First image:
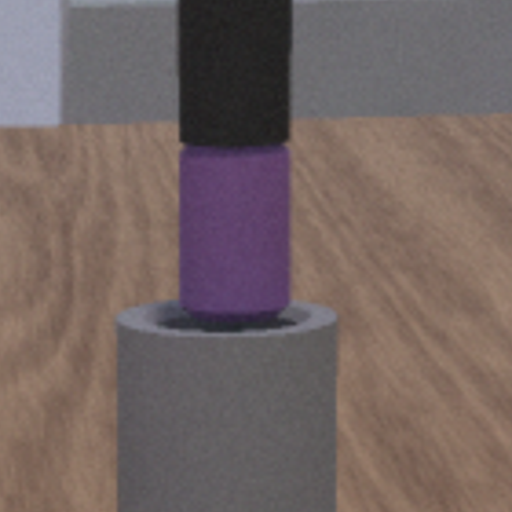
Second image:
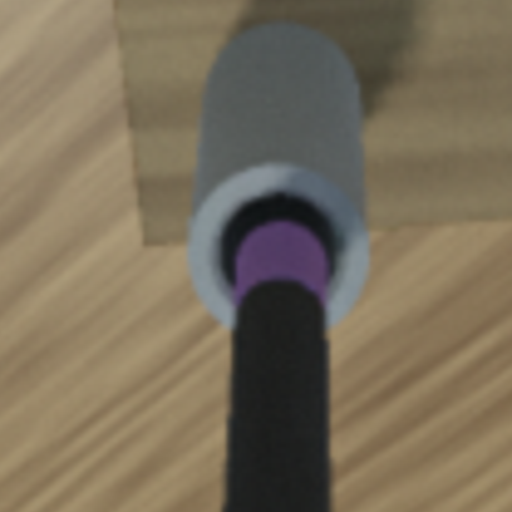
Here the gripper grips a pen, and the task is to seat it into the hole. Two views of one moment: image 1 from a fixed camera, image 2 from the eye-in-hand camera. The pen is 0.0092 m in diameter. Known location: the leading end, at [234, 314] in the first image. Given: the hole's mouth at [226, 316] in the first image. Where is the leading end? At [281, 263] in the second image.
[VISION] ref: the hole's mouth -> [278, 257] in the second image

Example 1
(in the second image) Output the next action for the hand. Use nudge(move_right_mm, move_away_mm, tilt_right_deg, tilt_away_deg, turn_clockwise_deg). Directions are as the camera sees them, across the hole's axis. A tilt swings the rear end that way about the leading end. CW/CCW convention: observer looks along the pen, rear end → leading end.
nudge(-0.3, -0.6, 0, 0, 0)
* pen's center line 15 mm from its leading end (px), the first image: [234, 133]
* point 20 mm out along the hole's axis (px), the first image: [226, 73]
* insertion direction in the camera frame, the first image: [0.03, 0.96, 0.28]
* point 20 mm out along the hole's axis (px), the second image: [276, 342]
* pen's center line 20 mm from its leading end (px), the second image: [280, 349]
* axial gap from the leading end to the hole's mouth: 0 mm
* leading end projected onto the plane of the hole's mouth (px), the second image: [281, 262]
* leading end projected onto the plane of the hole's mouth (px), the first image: [234, 316]
